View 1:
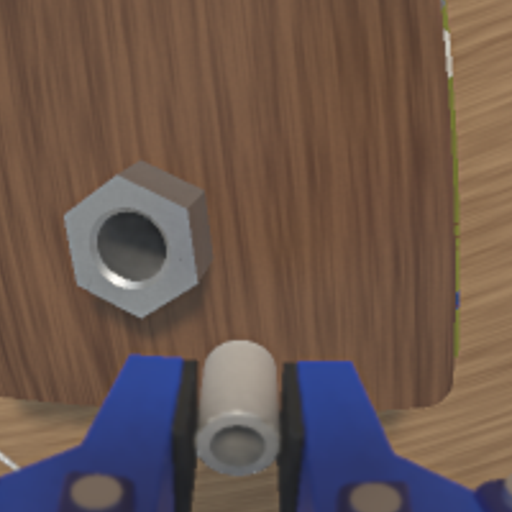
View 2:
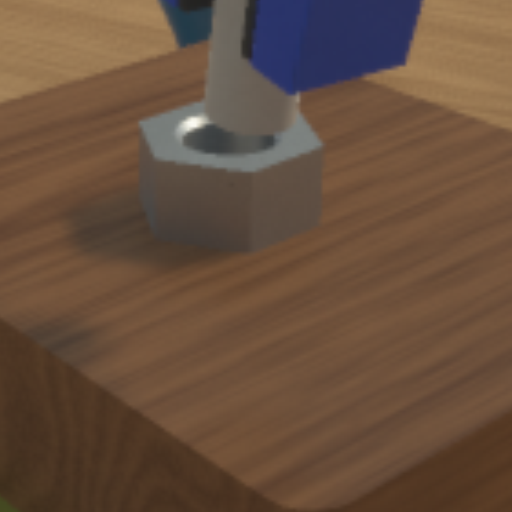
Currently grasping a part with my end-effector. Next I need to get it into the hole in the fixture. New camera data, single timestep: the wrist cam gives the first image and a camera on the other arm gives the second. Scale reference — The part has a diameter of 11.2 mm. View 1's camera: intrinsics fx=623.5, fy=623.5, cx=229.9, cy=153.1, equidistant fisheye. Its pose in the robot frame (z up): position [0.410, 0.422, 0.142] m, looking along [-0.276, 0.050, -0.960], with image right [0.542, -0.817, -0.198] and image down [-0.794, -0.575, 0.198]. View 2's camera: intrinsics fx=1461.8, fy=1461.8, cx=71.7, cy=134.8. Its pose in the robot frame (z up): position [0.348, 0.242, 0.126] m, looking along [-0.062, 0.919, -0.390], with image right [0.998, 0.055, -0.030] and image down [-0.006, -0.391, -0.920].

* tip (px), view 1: (240,371)
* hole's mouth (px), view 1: (129,249)
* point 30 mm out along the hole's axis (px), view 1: (52,323)
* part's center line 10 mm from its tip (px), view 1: (238,408)
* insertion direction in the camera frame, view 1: [0.20, -0.20, 0.96]
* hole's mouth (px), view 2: (229,133)
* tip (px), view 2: (249,111)
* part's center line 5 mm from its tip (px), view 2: (254,75)
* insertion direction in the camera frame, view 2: [0.03, 0.92, 0.39]
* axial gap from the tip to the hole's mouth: 14.0 mm
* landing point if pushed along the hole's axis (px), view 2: (248,215)
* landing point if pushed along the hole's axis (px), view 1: (254,330)
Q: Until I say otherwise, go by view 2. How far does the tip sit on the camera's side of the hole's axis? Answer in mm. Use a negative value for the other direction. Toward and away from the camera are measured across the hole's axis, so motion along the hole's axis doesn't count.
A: 26.2
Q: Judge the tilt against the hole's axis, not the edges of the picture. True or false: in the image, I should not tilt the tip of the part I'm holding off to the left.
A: True
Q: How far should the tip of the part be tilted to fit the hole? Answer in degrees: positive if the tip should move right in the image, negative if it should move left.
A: +5°
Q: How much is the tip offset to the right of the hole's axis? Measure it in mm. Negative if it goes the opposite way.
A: 2.7
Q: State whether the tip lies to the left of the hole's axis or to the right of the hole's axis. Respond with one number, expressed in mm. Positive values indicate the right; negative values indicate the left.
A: 2.7
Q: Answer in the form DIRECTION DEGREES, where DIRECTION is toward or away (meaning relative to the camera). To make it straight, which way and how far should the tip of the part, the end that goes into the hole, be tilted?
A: toward 8
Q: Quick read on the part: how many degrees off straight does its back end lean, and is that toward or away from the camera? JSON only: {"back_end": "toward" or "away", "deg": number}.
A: {"back_end": "toward", "deg": 8}
